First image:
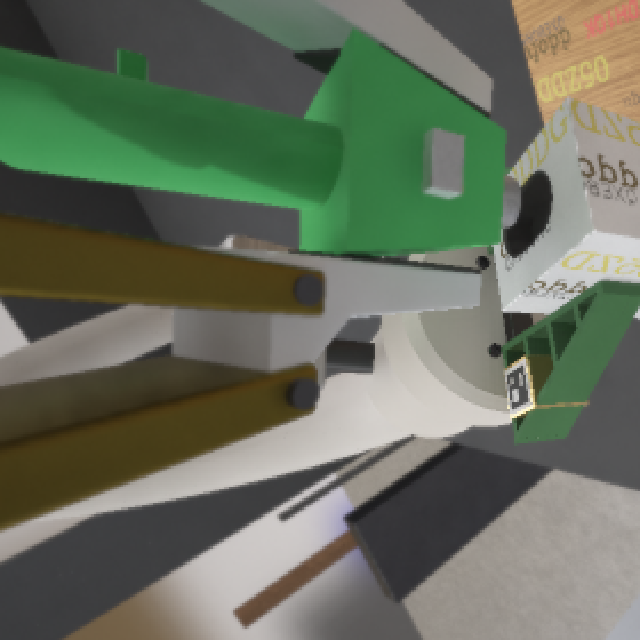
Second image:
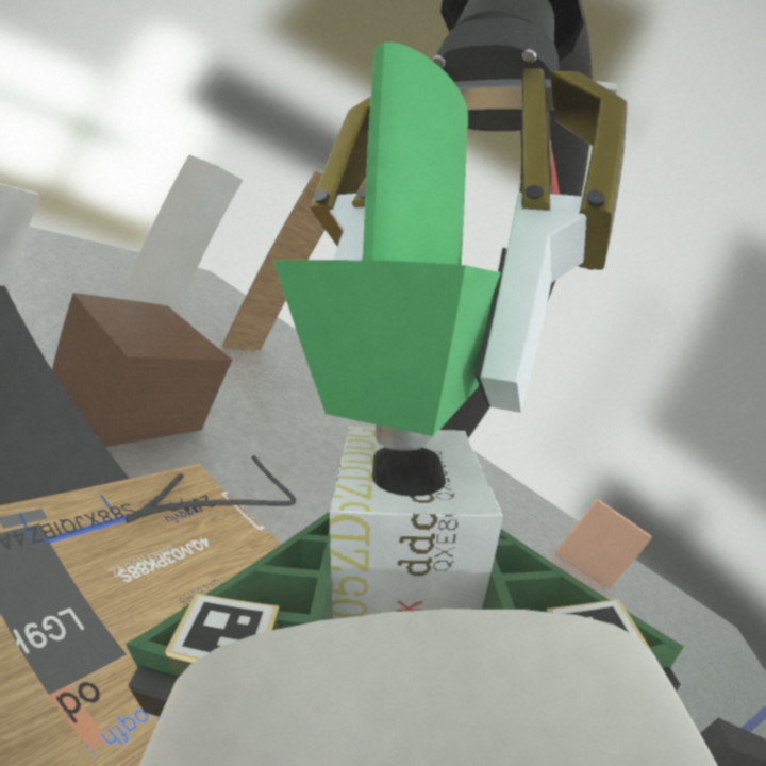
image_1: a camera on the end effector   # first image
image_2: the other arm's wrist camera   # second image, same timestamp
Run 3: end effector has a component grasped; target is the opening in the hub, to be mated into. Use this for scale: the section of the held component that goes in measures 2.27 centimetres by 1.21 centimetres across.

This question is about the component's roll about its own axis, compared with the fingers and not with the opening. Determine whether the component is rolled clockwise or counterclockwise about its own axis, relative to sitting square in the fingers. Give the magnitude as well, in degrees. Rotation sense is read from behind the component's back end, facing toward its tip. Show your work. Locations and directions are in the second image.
Across its tip, its midline runs from (387, 428) to (432, 437)
Square in the fingers, that would run from (388, 428) to (431, 437)
So it's rolled about 2° counterclockwise
=> counterclockwise, 2°
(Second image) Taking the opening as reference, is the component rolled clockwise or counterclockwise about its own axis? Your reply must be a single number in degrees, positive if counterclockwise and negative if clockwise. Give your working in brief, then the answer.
Across its tip, its midline runs from (387, 428) to (432, 437)
Matched to the opening, that would run from (385, 432) to (433, 433)
So it's rolled about 24° clockwise
=> -24
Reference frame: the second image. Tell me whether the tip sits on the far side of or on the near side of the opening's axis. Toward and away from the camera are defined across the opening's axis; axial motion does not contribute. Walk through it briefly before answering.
The second image: tip at (409, 433), opening at (407, 467)
The first image: tip at (500, 205), opening at (525, 215)
Let g be the gap along the axis, d the offset away from the second image's camera, and s the offset to the right in the second image
s ≈ -0.2 mm
In the second image it looks 8.3 mm out along the axis: 0.89 g + 0.45 d = 8.3
In the first image it looks 6.3 mm out along the axis: 0.89 g - 0.39 d - 0.23 s = 6.3
Solving: g = 8.1 mm, d = 2.4 mm
=> far side
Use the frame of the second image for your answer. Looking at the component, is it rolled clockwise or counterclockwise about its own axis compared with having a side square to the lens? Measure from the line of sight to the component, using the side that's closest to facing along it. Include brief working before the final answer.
Across its tip, its midline runs from (387, 428) to (432, 437)
Square to the camera, that would run from (385, 431) to (433, 434)
So it's rolled about 20° clockwise
=> clockwise
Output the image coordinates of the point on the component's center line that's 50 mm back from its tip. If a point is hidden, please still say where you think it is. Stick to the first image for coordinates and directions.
(254, 160)
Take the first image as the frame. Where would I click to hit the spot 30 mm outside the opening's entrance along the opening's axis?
(406, 194)
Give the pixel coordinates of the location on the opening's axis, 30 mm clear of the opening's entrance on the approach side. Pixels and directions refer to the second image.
(416, 344)
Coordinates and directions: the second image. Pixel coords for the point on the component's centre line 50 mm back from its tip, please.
(422, 218)
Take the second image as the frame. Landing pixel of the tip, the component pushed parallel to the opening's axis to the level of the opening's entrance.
(407, 463)
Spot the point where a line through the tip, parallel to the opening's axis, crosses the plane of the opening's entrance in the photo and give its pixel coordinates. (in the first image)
(530, 210)
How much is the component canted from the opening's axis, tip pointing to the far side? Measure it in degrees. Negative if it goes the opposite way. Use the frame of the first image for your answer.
0
